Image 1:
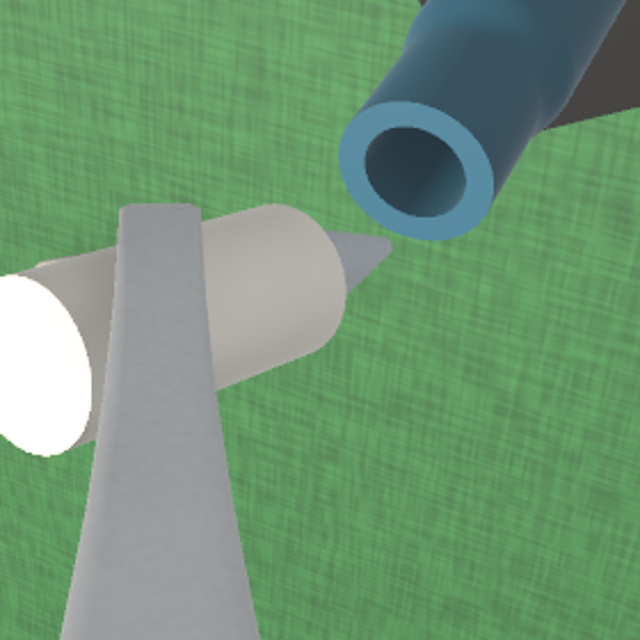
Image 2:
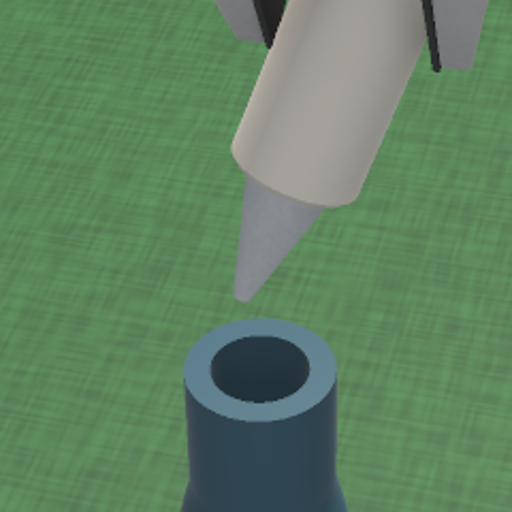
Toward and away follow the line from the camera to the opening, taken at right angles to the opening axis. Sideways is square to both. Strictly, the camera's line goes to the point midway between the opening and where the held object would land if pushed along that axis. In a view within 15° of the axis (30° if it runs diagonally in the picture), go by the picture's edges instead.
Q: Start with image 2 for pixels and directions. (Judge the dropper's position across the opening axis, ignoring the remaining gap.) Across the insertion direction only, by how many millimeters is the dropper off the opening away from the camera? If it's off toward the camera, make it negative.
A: -0.6 mm
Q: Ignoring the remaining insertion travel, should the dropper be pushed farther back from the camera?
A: Yes.
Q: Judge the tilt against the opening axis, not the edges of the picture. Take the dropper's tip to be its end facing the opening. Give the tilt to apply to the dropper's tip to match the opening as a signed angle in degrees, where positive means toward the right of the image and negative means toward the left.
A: +21.8°
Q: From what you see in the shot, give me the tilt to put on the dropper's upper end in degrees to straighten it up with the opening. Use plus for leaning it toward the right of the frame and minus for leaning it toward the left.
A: -21.8°
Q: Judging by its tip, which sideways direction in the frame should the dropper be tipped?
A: Right
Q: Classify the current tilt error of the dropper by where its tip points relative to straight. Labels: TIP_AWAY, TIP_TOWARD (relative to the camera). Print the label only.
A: TIP_TOWARD
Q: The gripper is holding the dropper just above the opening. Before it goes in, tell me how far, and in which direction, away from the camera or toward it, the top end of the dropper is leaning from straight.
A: 11.2 degrees, away from the camera
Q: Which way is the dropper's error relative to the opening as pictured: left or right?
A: Left
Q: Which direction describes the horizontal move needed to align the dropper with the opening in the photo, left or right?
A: Right
